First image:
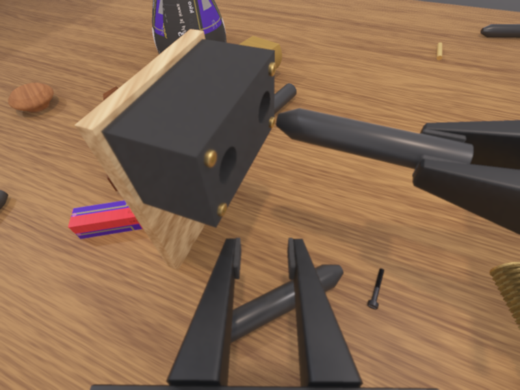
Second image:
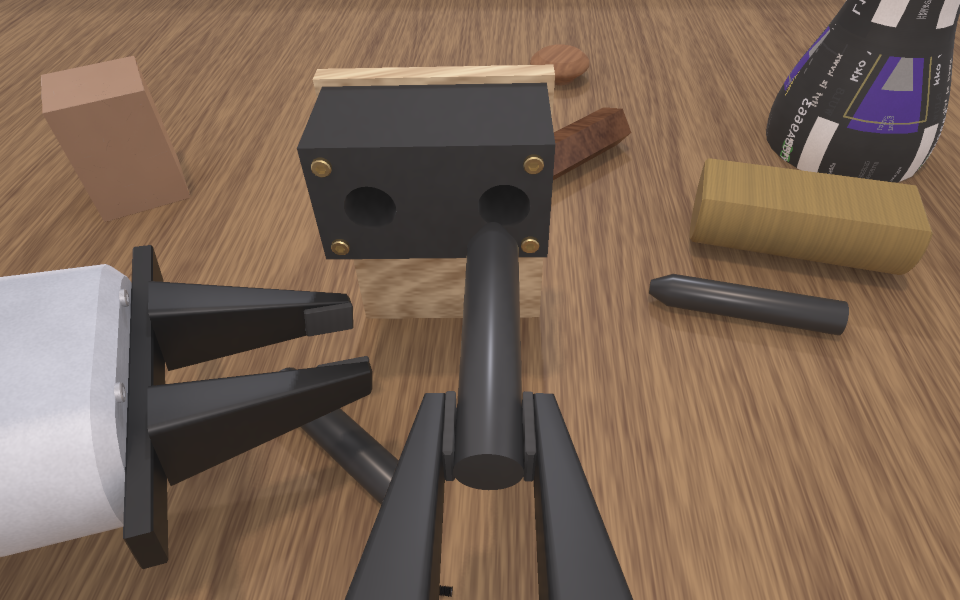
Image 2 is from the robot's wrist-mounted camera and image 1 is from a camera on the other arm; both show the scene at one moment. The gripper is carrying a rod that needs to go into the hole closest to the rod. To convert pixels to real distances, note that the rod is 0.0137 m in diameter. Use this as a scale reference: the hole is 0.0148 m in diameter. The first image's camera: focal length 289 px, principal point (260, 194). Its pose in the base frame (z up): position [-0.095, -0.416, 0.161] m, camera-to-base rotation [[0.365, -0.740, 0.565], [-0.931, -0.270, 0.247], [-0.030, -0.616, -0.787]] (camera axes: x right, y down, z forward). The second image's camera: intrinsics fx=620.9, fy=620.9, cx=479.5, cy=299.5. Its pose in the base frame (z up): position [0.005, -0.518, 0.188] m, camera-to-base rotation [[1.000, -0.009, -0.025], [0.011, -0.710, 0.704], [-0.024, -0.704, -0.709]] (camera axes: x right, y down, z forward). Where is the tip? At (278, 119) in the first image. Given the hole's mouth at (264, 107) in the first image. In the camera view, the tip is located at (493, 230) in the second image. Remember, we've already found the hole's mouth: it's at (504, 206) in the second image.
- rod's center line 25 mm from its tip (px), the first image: (334, 132)
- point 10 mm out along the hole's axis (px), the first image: (285, 112)
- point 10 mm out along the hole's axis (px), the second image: (504, 229)
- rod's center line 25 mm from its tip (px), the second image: (491, 293)
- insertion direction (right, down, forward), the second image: [0.01, -0.71, 0.70]
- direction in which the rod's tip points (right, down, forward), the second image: [0.03, -0.71, 0.70]
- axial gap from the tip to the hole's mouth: 7.5 mm
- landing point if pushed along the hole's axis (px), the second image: (493, 213)
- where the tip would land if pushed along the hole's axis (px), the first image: (262, 116)

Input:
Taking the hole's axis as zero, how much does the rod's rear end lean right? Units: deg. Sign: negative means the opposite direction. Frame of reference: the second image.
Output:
-0.9

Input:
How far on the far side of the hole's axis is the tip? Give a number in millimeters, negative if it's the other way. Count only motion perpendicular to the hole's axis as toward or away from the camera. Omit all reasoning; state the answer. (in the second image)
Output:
2.4

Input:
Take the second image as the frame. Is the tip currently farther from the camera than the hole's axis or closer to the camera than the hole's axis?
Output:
farther

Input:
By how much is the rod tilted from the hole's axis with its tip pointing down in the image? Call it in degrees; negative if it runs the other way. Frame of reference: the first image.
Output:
-0.5
